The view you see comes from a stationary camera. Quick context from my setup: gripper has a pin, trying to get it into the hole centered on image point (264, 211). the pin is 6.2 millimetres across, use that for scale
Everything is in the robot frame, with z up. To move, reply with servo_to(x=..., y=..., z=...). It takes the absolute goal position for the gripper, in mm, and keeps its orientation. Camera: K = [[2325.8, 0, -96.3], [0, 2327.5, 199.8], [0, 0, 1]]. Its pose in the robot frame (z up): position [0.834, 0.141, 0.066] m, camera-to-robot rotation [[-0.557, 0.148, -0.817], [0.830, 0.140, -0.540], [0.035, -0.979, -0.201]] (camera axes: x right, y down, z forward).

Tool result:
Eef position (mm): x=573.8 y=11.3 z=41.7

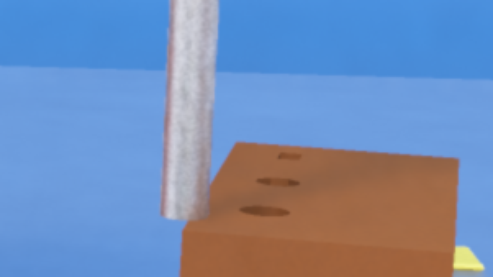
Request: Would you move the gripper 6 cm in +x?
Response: servo_to(x=633.8, y=11.3, z=41.7)
